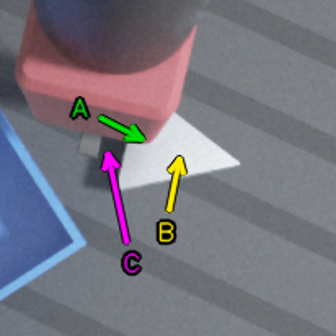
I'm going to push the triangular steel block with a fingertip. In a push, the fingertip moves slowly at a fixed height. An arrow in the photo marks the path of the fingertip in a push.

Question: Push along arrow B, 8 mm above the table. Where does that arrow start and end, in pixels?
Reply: From [169, 209] to [179, 159]

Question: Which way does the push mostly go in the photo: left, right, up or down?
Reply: up

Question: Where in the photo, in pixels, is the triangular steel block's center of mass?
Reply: [163, 149]

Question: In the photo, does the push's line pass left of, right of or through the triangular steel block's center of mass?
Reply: Right of it

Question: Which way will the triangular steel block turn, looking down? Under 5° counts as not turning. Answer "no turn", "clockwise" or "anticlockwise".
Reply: anticlockwise
